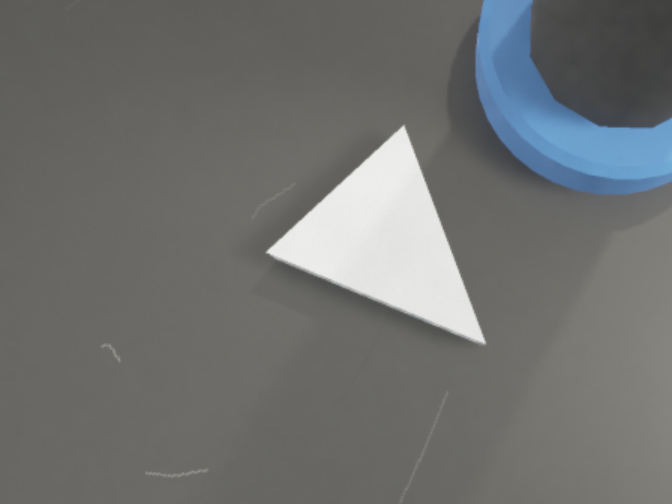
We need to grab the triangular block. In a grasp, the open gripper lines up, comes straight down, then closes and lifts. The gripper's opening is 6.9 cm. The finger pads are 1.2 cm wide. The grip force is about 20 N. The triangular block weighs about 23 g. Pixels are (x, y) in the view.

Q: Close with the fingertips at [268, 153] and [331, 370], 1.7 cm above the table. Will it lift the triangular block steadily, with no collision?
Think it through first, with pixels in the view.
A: Way in: clear.
Between the pads: nothing. They close 0.4 cm short of it.
Answer: No
